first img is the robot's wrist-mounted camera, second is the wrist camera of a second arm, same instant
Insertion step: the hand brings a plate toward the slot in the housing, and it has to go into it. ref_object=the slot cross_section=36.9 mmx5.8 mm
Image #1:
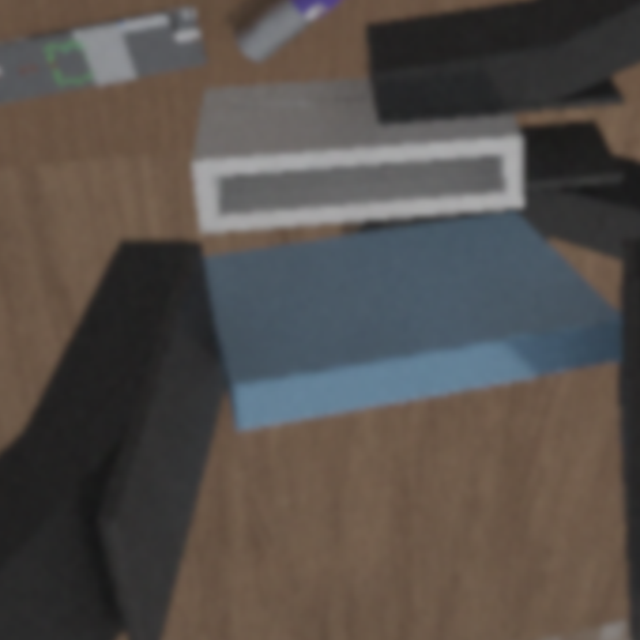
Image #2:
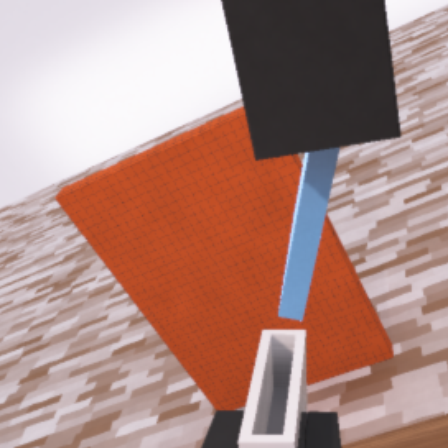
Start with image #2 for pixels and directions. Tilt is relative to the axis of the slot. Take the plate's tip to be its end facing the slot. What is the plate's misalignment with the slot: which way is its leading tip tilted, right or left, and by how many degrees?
Left, 10.2 degrees
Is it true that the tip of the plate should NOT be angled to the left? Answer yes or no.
yes
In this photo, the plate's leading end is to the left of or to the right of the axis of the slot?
Right
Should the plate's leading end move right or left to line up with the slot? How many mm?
4.9 mm left
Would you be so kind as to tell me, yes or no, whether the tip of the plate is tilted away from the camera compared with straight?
Yes
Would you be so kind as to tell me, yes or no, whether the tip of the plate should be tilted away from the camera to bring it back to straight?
No
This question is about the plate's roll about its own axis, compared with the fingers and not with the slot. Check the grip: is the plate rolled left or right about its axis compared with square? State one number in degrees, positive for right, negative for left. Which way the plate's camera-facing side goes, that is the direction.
3.3
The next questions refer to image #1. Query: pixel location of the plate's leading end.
(362, 250)
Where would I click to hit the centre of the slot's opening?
(361, 184)
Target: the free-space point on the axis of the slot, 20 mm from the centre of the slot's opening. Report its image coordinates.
(366, 261)
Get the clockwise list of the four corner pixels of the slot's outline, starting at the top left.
(212, 175), (504, 153), (505, 193), (216, 216)
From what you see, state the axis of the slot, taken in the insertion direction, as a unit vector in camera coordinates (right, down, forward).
[-0.15, -0.40, 0.90]
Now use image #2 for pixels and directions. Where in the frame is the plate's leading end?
(297, 261)
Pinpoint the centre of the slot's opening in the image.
(276, 378)
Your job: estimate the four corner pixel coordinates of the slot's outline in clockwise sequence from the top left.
(271, 334), (296, 334), (283, 434), (251, 434)
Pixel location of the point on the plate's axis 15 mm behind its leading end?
(311, 190)
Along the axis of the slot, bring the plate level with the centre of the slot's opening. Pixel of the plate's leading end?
(300, 378)
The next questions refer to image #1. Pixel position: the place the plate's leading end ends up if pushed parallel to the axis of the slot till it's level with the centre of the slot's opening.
(356, 150)
